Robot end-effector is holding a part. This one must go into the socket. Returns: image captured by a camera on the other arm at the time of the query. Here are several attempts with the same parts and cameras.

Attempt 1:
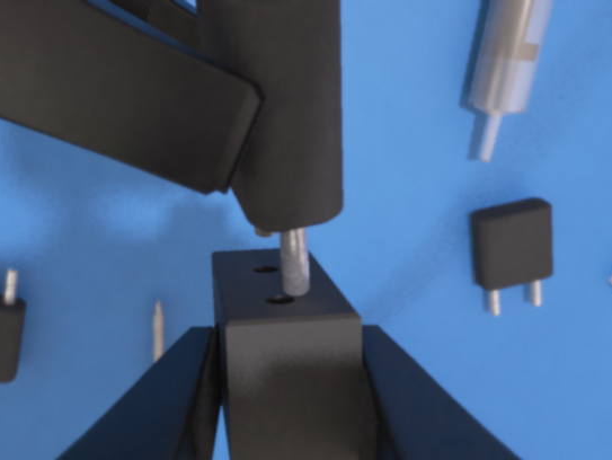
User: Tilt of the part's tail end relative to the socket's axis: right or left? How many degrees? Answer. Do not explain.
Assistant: Left, 2.7 degrees

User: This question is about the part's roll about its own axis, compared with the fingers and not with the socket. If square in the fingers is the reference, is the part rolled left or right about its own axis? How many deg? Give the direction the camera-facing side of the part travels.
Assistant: Right, 29.9 degrees

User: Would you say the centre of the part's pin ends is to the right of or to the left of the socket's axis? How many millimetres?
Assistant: Right, 1.5 mm

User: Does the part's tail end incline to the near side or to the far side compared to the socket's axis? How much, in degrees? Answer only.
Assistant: Near side, 19.6 degrees
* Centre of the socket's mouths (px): [272, 283]
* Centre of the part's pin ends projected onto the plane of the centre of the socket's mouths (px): [280, 280]
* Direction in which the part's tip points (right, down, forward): [0.07, 0.82, 0.57]
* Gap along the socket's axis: 3.7 mm

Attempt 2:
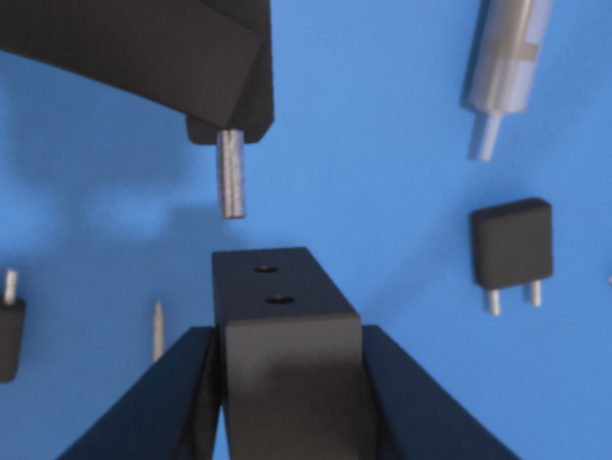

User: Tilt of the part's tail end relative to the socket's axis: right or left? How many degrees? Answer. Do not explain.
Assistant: Left, 0.3 degrees

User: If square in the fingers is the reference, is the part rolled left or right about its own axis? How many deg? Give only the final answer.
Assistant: Left, 3.2 degrees

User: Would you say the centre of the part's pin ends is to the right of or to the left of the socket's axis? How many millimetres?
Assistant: Left, 6.9 mm

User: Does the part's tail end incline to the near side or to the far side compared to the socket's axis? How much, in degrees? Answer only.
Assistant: Far side, 11.2 degrees
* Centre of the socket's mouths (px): [272, 283]
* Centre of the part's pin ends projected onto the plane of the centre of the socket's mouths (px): [233, 269]
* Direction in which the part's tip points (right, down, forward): [0.04, 1.00, 0.07]
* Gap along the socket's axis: 9.5 mm

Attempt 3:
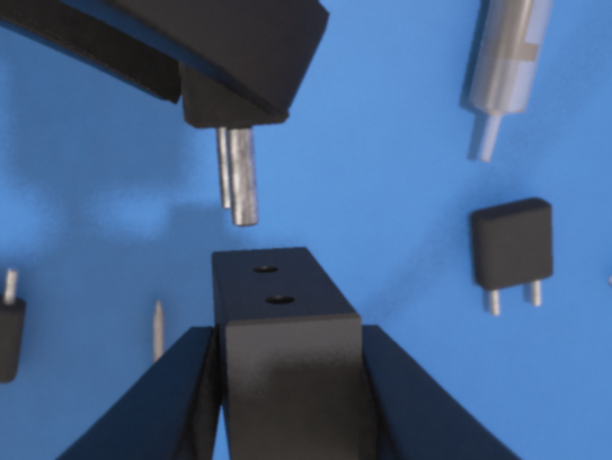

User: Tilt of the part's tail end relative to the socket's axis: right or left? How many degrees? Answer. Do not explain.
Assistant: Left, 1.8 degrees

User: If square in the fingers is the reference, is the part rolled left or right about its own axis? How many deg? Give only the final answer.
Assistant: Left, 22.5 degrees

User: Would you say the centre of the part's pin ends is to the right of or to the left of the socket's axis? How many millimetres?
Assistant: Left, 5.4 mm

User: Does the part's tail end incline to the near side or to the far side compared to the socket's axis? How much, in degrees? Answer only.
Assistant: Far side, 1.8 degrees
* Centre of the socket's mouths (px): [272, 283]
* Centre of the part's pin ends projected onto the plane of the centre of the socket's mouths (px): [241, 285]
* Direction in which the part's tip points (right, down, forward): [0.06, 0.97, 0.23]
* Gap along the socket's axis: 12.1 mm

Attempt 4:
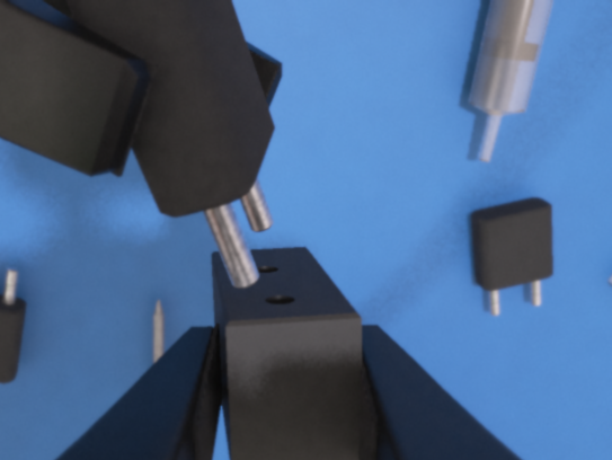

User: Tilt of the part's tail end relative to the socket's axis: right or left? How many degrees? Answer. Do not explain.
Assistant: Left, 17.4 degrees

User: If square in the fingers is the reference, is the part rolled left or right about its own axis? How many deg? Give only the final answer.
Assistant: Right, 12.5 degrees

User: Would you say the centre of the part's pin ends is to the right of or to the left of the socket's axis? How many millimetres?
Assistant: Left, 2.7 mm

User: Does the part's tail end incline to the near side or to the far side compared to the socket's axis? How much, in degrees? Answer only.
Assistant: Near side, 11.8 degrees
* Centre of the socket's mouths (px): [272, 283]
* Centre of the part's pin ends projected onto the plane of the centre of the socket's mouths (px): [256, 291]
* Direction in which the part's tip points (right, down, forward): [0.32, 0.84, 0.43]
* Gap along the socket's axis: 6.6 mm

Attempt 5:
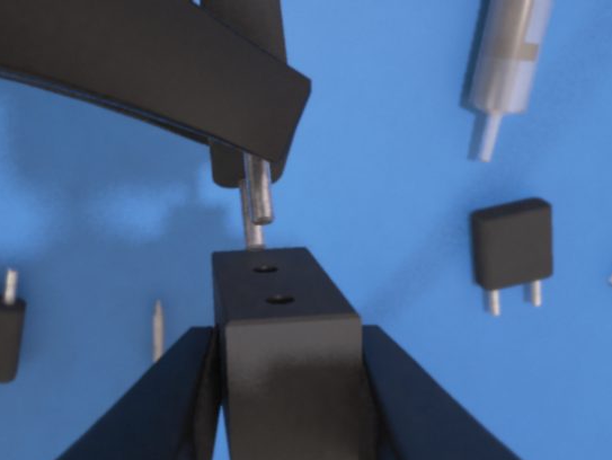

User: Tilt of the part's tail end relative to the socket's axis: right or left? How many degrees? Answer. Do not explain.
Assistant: Left, 4.3 degrees

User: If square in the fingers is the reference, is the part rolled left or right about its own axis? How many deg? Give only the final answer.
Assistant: Left, 15.9 degrees

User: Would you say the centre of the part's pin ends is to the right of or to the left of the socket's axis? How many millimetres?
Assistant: Left, 2.1 mm

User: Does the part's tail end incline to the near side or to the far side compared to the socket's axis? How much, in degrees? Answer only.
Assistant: Far side, 27.2 degrees
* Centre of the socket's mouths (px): [272, 283]
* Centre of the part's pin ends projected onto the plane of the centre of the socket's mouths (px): [260, 264]
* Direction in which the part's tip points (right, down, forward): [0.10, 0.97, -0.21]
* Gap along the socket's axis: 5.3 mm

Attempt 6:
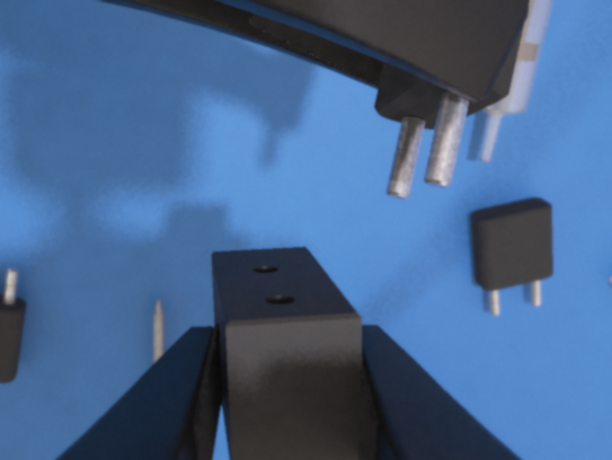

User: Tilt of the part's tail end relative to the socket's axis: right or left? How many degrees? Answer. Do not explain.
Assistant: Right, 12.4 degrees

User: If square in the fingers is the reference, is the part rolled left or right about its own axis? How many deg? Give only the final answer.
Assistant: Left, 2.1 degrees

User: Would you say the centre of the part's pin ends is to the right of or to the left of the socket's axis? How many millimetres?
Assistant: Right, 24.4 mm

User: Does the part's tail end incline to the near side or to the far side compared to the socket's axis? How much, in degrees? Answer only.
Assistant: Far side, 18.1 degrees
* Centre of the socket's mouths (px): [272, 283]
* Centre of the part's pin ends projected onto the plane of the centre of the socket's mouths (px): [412, 274]
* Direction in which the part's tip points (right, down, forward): [-0.22, 0.97, -0.03]
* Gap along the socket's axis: 14.8 mm

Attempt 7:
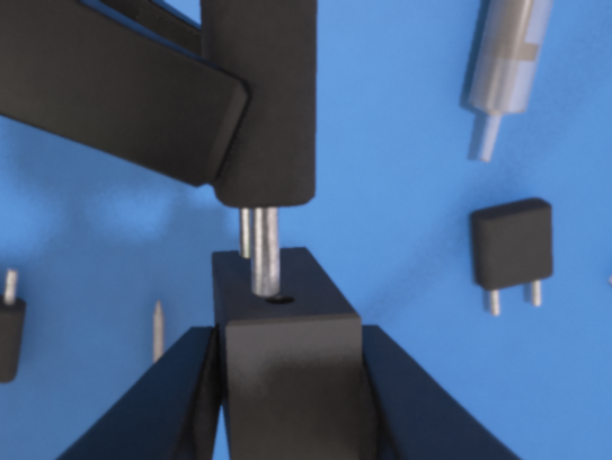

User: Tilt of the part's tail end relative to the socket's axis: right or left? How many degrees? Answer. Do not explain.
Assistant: Right, 0.7 degrees

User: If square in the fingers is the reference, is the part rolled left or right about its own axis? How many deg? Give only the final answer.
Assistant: Right, 22.3 degrees

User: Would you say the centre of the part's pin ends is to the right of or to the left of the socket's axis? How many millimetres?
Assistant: Left, 2.4 mm

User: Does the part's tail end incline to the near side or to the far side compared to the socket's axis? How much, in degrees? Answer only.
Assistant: Near side, 3.9 degrees
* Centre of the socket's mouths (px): [272, 283]
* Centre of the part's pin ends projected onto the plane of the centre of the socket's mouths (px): [258, 286]
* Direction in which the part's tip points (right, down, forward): [0.01, 0.95, 0.33]
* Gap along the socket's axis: 2.3 mm

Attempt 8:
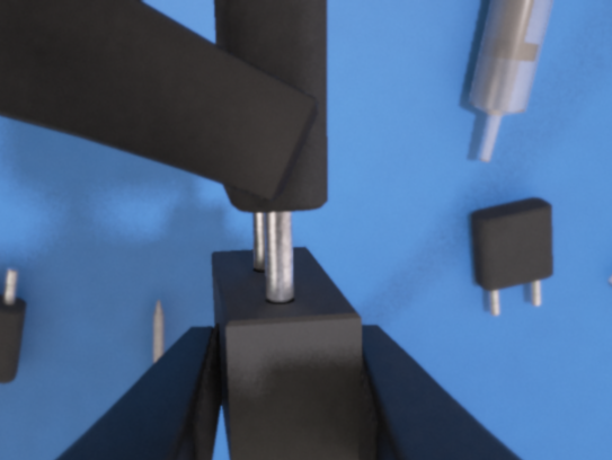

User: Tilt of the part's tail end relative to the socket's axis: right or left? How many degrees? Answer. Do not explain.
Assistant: 0.0 degrees

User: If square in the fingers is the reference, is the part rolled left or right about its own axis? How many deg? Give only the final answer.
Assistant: 0.0 degrees

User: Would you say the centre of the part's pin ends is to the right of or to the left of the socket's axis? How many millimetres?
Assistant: 0.0 mm

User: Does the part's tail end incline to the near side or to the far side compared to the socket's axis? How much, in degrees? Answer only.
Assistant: 0.0 degrees
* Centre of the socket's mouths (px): [272, 283]
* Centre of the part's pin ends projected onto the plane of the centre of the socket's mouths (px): [272, 283]
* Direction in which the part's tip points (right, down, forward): [0.03, 0.96, 0.26]
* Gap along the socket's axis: 0.1 mm
